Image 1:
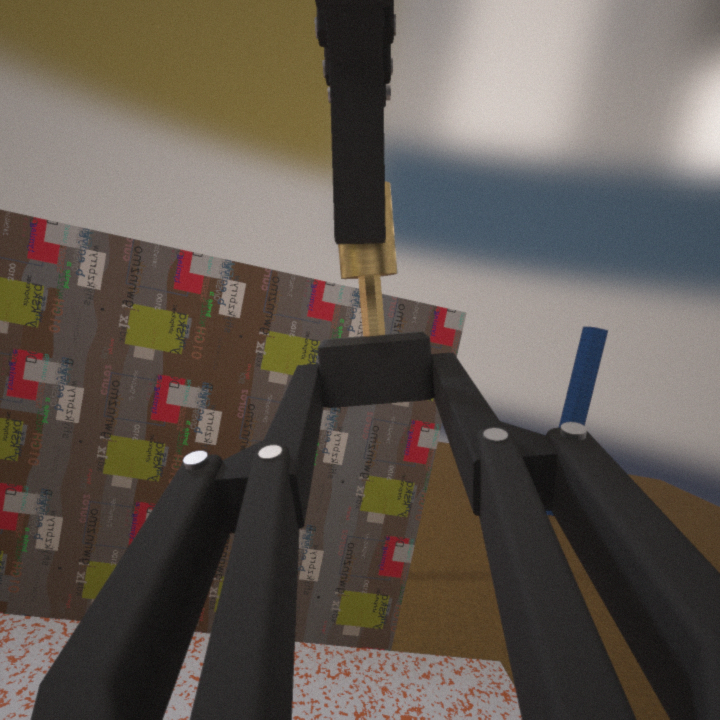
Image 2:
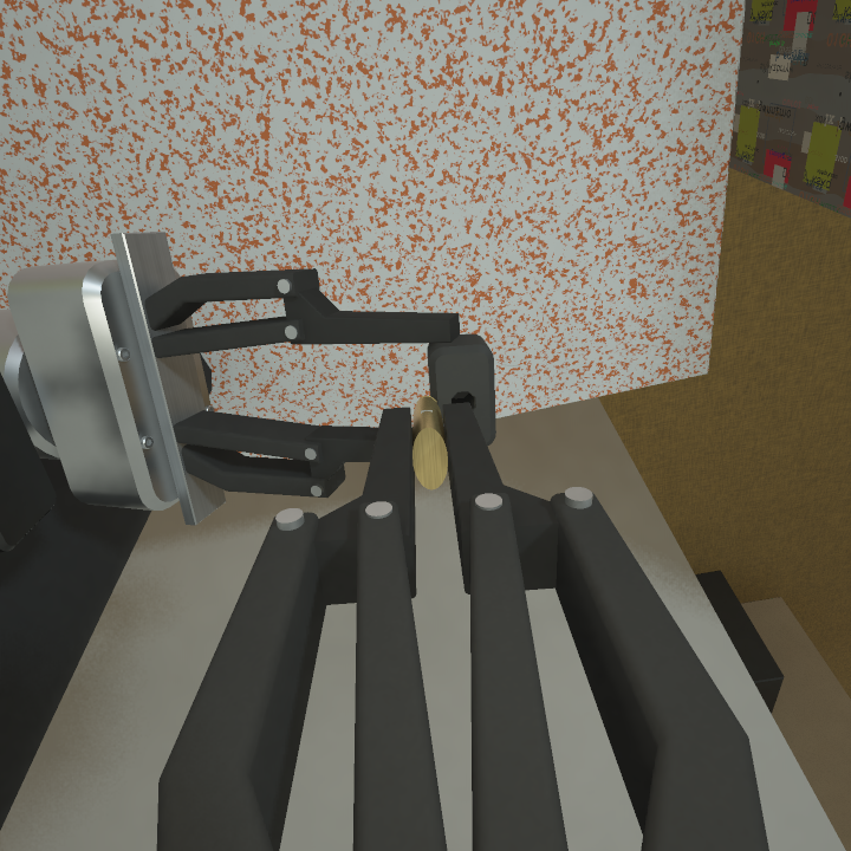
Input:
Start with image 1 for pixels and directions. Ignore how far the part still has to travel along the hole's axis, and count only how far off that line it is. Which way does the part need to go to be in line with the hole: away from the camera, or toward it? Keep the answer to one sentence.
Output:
It needs to go away from the camera.
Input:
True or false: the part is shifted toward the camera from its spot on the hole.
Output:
True
